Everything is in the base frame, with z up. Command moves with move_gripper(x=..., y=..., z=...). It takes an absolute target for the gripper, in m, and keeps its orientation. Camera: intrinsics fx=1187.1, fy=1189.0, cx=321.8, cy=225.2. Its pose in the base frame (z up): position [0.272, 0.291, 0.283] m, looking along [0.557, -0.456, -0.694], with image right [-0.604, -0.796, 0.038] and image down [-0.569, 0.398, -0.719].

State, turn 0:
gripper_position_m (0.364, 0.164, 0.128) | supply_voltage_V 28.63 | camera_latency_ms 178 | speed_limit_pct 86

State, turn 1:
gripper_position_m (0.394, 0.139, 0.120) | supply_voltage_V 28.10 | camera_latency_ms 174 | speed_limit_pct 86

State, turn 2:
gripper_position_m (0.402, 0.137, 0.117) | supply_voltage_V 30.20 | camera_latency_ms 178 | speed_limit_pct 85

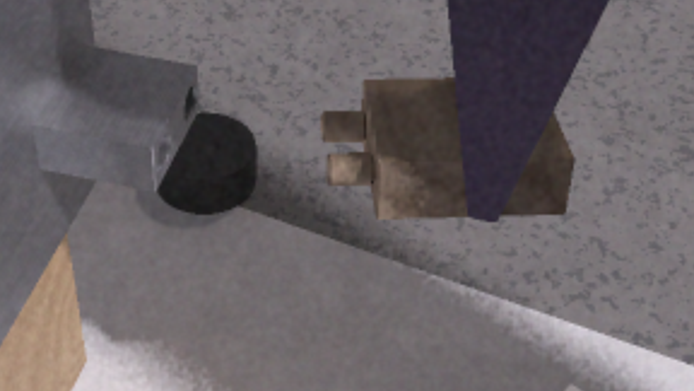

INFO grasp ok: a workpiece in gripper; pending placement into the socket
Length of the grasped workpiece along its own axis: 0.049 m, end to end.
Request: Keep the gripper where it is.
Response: move_gripper(x=0.402, y=0.137, z=0.117)

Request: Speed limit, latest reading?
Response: 85%

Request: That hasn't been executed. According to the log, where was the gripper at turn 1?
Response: (0.394, 0.139, 0.120)
